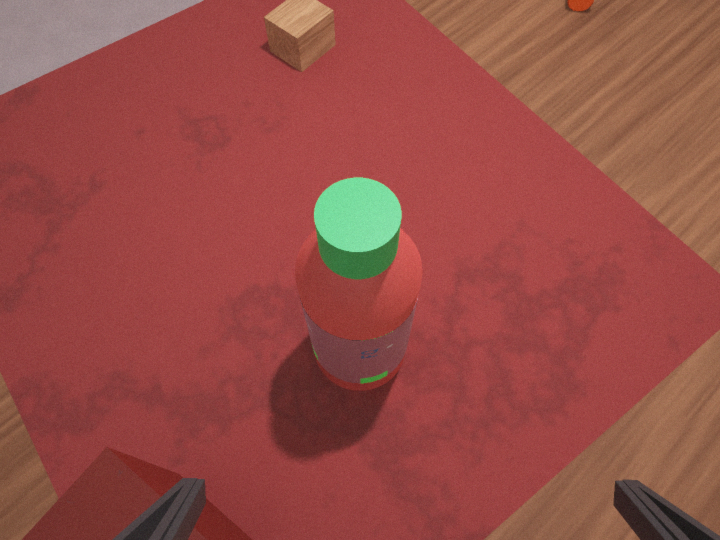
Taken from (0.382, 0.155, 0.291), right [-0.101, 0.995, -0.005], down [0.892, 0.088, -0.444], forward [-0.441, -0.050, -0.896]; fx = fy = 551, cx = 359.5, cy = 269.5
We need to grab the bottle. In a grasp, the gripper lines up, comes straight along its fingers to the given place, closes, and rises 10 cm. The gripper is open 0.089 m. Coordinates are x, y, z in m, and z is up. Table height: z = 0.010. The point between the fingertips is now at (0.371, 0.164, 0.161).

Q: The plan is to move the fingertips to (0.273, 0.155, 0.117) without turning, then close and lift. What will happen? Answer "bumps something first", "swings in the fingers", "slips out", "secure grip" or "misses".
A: secure grip

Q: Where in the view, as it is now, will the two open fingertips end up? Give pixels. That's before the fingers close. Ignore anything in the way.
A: (272, 216) and (513, 217)
